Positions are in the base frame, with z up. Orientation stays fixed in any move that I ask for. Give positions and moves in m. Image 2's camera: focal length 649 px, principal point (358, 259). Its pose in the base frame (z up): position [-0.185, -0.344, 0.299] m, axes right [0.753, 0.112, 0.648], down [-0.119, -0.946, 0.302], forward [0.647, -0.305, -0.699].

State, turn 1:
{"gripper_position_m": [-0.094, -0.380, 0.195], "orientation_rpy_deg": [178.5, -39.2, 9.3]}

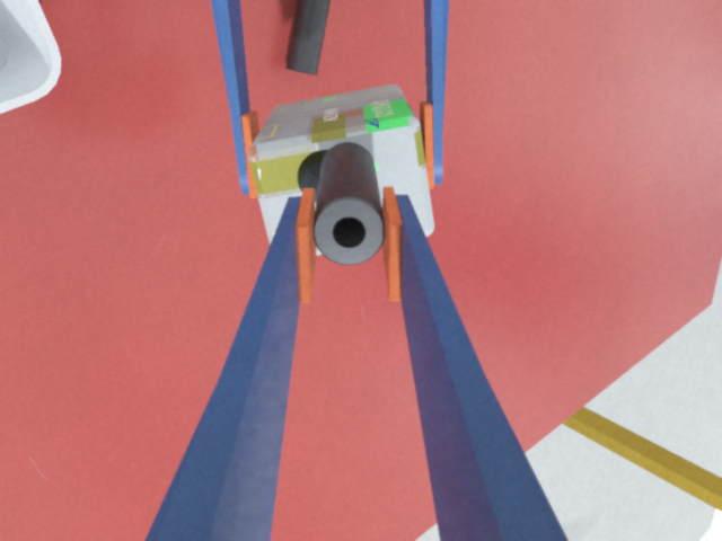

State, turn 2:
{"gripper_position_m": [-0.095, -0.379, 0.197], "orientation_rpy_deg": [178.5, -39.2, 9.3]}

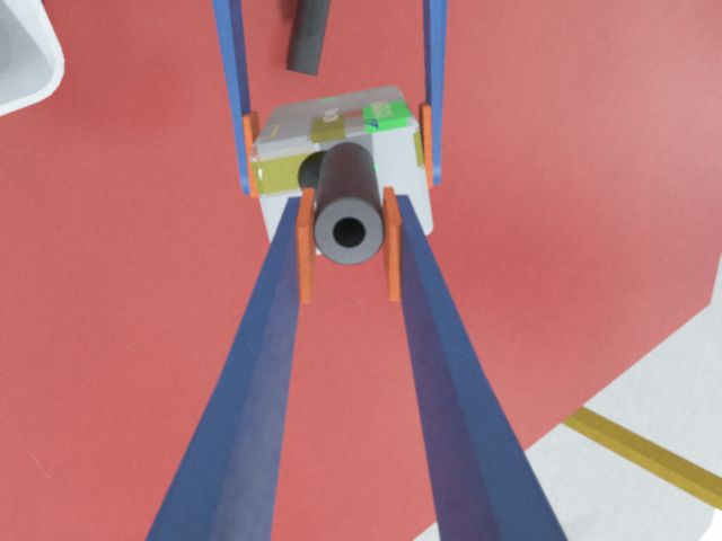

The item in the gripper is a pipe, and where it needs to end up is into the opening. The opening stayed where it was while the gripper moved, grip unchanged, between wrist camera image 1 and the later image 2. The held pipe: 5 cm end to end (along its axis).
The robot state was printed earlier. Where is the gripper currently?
[-0.095, -0.379, 0.197]
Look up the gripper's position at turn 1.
[-0.094, -0.380, 0.195]
